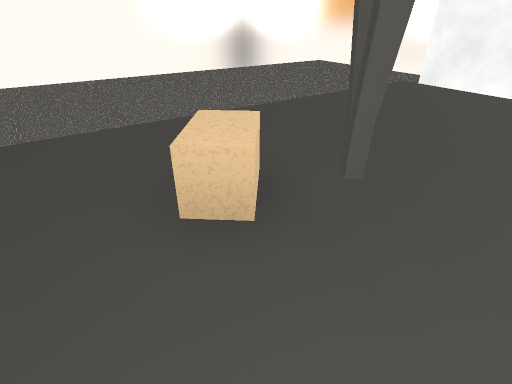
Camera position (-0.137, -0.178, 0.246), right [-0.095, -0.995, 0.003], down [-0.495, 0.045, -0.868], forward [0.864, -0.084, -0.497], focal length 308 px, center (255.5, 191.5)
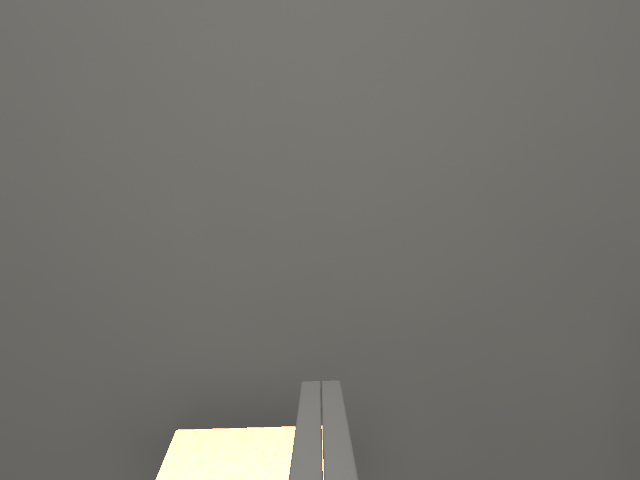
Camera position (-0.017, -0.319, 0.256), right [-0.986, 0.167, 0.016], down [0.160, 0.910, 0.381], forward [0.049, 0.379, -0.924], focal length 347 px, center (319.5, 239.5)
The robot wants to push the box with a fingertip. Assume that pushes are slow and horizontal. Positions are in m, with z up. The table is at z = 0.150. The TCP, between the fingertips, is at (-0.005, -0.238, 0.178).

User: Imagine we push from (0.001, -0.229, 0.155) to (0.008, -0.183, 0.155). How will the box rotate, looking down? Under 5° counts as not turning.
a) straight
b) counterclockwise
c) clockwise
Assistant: c
